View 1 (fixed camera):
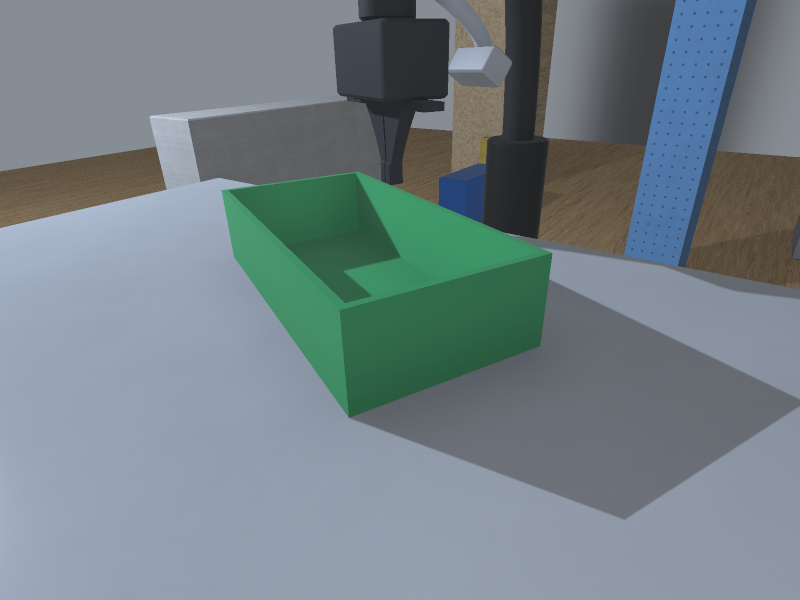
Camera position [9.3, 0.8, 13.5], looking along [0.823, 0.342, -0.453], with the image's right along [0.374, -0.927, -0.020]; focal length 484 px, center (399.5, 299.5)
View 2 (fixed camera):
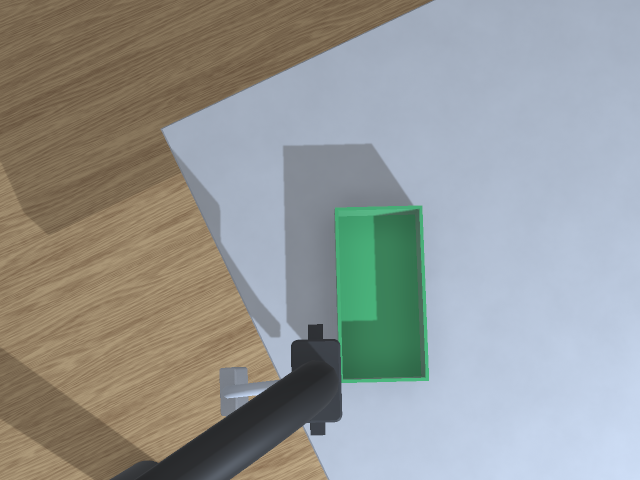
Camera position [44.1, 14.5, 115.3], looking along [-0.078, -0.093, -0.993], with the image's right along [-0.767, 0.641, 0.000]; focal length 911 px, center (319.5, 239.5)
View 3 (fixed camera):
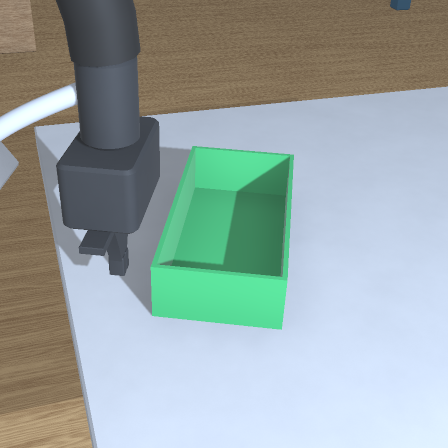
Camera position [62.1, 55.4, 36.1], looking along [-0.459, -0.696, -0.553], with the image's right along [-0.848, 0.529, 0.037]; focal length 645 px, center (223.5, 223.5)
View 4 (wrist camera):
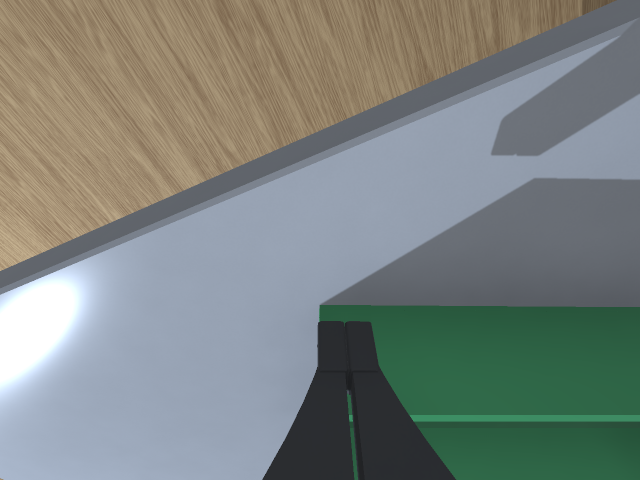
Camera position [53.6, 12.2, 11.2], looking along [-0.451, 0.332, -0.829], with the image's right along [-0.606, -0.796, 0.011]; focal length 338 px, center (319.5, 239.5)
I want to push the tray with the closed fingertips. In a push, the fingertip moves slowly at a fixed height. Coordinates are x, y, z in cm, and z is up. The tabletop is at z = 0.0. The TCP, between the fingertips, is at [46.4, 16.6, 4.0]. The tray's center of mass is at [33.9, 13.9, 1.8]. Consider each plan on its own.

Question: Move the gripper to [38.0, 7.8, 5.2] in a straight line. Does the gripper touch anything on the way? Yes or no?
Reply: No

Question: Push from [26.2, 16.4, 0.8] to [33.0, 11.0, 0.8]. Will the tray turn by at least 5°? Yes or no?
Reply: Yes

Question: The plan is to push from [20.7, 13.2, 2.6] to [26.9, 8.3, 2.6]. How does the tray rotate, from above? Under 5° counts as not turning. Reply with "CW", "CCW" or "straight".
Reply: CCW
